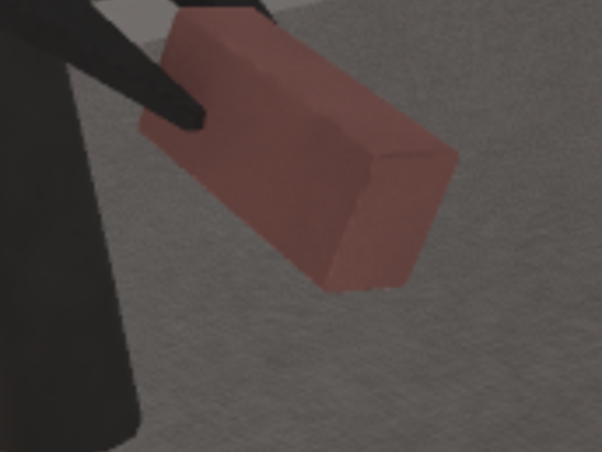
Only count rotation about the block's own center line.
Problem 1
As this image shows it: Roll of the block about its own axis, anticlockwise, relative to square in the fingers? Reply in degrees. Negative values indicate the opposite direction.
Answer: -14
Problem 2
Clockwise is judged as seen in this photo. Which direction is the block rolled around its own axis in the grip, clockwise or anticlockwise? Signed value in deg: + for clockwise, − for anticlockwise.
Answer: 14
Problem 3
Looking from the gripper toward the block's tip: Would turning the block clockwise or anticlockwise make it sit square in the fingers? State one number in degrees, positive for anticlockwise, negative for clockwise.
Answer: -14
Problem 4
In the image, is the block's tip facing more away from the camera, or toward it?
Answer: Toward
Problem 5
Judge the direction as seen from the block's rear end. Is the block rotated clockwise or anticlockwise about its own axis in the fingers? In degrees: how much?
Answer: 14° anticlockwise
